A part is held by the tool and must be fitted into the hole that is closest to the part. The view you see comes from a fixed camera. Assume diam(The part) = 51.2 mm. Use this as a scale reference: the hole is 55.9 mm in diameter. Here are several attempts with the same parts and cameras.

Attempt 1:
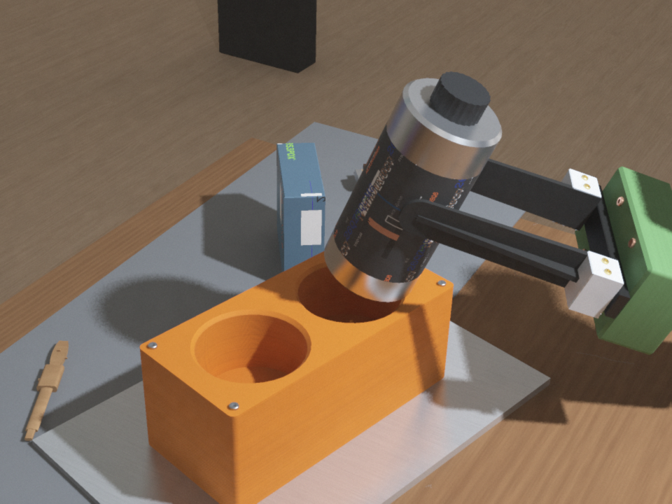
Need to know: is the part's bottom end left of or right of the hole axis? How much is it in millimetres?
Right, 9 mm
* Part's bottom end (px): (367, 269)
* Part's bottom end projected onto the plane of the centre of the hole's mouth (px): (366, 290)
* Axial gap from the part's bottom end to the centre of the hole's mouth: 14 mm

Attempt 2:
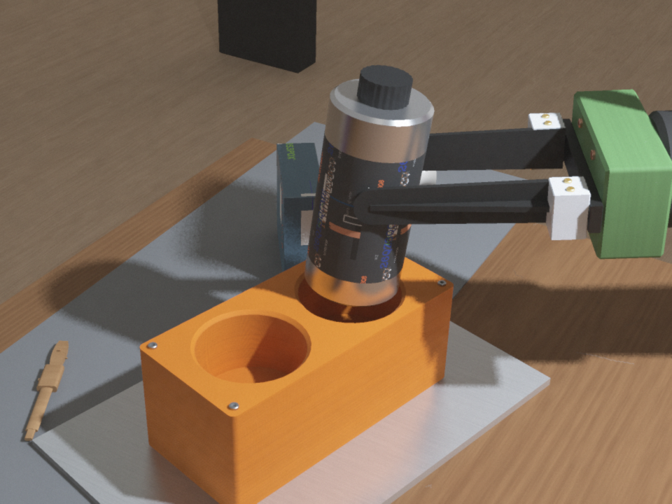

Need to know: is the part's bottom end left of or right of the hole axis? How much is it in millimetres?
0 mm
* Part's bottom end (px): (351, 281)
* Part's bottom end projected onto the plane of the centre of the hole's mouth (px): (351, 286)
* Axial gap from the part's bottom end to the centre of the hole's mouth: 3 mm

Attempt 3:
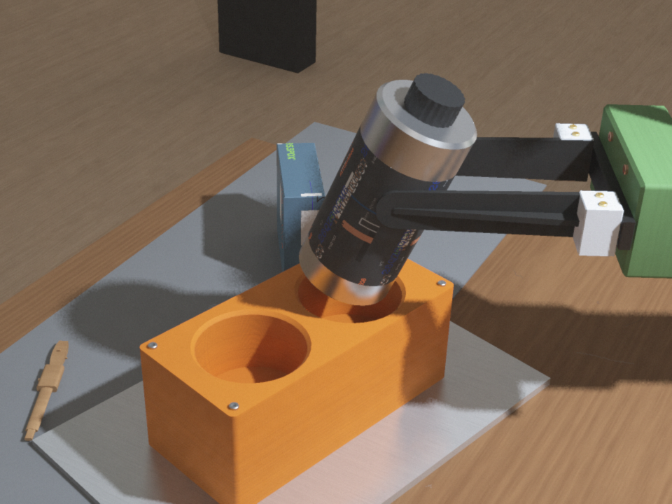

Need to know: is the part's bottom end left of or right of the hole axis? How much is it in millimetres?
Left, 4 mm
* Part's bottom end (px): (343, 272)
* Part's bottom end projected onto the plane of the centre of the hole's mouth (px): (342, 295)
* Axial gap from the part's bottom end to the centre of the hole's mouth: 15 mm

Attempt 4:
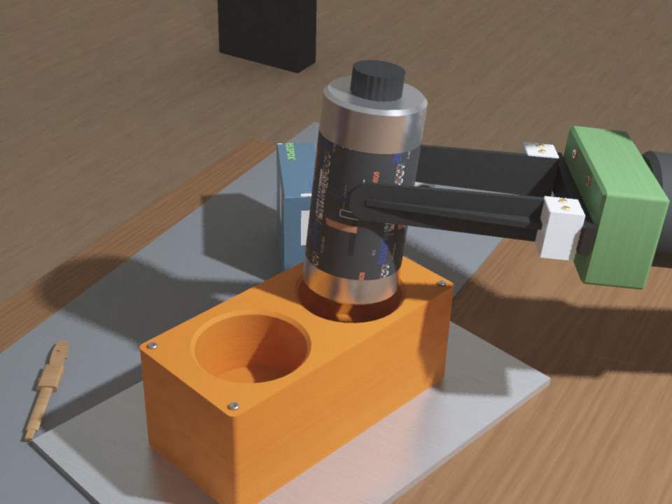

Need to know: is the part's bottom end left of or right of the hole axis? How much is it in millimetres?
0 mm
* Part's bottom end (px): (349, 282)
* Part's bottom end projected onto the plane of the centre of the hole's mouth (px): (349, 289)
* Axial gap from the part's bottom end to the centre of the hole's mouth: 5 mm

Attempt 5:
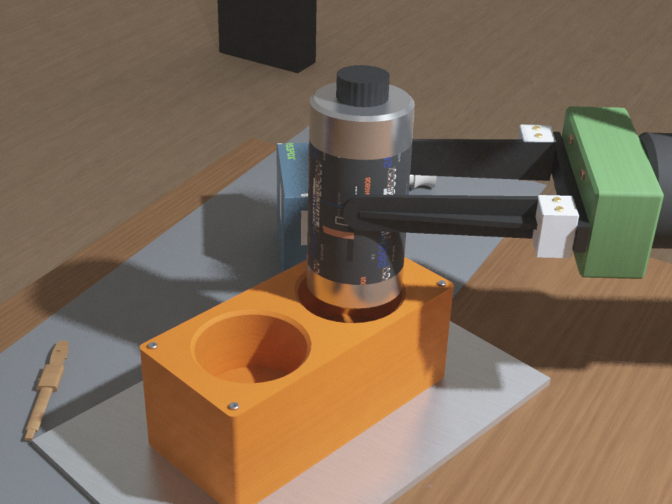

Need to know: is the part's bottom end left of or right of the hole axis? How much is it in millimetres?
Right, 2 mm
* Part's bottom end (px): (354, 285)
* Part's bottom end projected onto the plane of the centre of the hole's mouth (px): (354, 288)
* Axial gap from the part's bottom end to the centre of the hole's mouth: 2 mm
